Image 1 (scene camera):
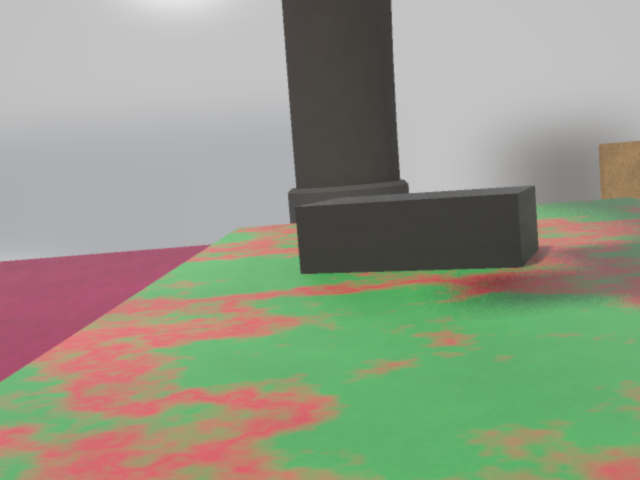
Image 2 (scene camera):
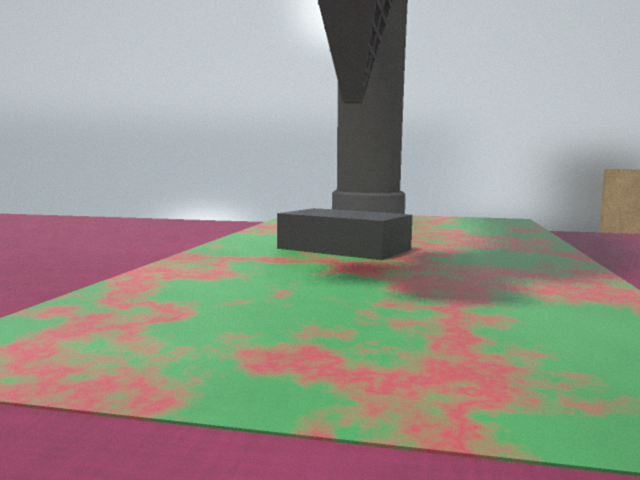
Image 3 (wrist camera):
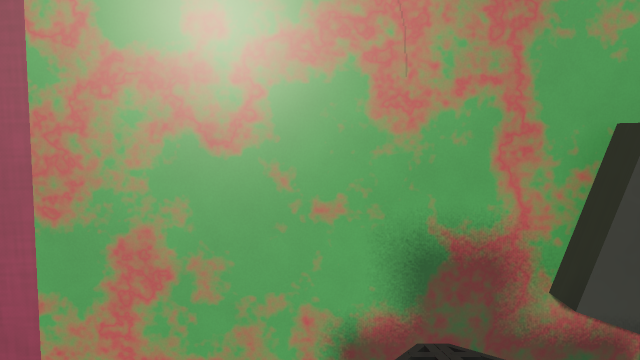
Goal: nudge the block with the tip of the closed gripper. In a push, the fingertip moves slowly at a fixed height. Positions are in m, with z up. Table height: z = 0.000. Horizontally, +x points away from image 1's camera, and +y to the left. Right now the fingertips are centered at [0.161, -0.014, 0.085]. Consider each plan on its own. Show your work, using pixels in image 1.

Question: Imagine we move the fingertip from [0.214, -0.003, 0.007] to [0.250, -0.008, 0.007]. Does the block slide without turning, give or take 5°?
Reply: Center of mass: [420, 228]
Path: [460, 256] to [456, 243]
Looking along the push, its line passes 0.012 m right of the center of mass.
Pushing on the right turns it counterclockwise.
Answer: No

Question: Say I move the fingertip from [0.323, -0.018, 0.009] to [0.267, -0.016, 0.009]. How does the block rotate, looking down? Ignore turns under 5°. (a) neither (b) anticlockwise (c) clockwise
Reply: Center of mass: [420, 228]
Path: [451, 219] to [470, 230]
Looking along the push, its line passes 0.018 m left of the center of mass.
Pushing on the left turns it clockwise.
Answer: c

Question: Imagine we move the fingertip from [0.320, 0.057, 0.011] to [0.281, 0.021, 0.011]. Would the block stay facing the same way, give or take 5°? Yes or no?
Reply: Center of mass: [420, 228]
Path: [275, 229] to [366, 230]
Looking along the push, its line passes 0.001 m right of the center of mass.
That leaves almost no lever to turn it.
Answer: Yes

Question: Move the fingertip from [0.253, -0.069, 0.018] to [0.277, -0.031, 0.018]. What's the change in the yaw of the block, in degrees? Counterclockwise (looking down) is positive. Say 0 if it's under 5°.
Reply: Center of mass: [420, 228]
Path: [629, 195] to [505, 200]
Looking along the push, its line passes 0.030 m right of the center of mass.
Pushing on the right turns it counterclockwise.
Answer: 15
